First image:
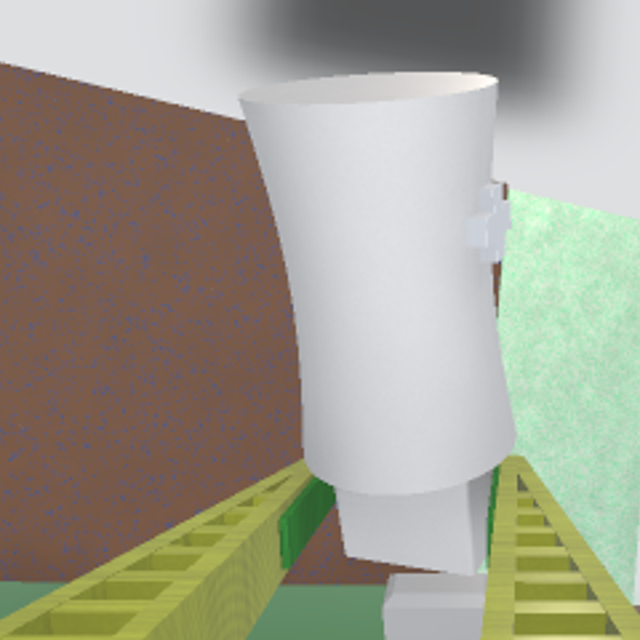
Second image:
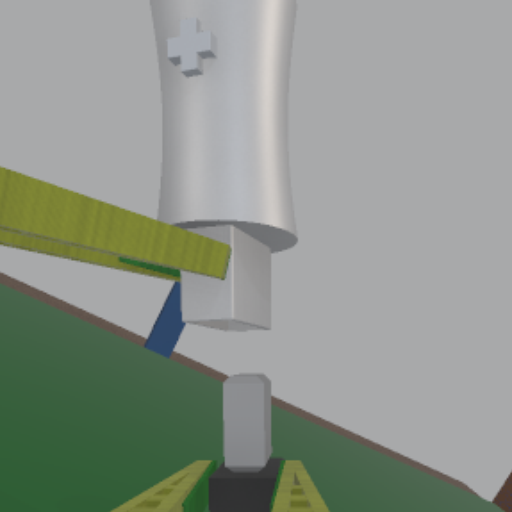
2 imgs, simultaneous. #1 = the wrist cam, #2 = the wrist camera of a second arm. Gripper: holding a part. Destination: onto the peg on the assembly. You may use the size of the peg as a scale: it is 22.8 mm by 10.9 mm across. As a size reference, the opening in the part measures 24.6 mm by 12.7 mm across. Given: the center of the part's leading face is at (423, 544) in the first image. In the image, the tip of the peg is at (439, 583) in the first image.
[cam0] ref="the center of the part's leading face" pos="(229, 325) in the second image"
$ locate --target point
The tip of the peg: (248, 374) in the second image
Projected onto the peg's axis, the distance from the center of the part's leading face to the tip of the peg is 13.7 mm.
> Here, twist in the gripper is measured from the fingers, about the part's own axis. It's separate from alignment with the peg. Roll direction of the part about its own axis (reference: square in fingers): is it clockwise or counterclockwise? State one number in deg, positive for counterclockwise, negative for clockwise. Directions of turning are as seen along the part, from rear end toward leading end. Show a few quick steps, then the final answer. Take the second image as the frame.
Across its leading end, its midline runs from (204, 326) to (254, 325)
Square in the fingers, that would run from (202, 325) to (256, 325)
So it's rolled about 18° clockwise
Final answer: -18
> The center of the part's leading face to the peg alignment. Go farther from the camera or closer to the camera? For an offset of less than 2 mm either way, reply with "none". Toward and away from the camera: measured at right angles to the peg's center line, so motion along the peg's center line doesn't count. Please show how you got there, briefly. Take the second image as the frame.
The second image: leading end at (229, 325), peg at (248, 374)
The first image: leading end at (423, 544), peg at (439, 583)
Let g be the gap along the axis, d the offset away from the second image's camera, and s the offset to the right in the second image
s ≈ -5.0 mm
In the second image it looks 13.7 mm out along the axis: 1.0 g + 0.02 d = 13.7
In the first image it looks -2.7 mm across the axis (right is positive): -1.0 d - 0.02 s = -2.7
Solving: g = 13.6 mm, d = 2.8 mm
Final answer: closer
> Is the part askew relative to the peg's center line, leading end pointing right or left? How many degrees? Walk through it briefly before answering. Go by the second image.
Leading end at (229, 325)
50 mm back along its center line: (226, 140)
If it were straight, that would be at (225, 137)
The difference has a component of 1.1 px right
At about 3.72 px/mm, that's 1.1 / 3.72 = 0.3 mm
Its rear end leans asin(0.3 / 50) = 0° that way
Final answer: 0°
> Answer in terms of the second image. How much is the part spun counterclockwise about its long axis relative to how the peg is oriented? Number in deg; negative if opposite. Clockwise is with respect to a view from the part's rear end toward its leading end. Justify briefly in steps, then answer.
Across its leading end, its midline runs from (204, 326) to (254, 325)
Matched to the peg, that would run from (202, 325) to (256, 325)
So it's rolled about 18° clockwise
Final answer: -18
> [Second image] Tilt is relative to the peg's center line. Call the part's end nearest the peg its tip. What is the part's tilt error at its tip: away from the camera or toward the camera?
The tip is off by 3° toward the camera.
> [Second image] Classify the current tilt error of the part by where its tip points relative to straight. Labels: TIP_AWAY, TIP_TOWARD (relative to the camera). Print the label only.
TIP_TOWARD
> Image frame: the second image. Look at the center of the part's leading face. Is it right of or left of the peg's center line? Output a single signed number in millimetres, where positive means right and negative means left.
-5.0
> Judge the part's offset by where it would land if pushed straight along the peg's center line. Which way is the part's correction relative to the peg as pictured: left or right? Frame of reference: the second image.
Right
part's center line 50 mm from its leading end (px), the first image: (395, 303)
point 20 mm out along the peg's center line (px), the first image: (435, 502)
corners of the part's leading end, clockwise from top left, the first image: (378, 514), (501, 532), (474, 578), (343, 557)
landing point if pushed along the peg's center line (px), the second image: (230, 374)
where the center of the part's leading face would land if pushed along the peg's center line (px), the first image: (426, 599)
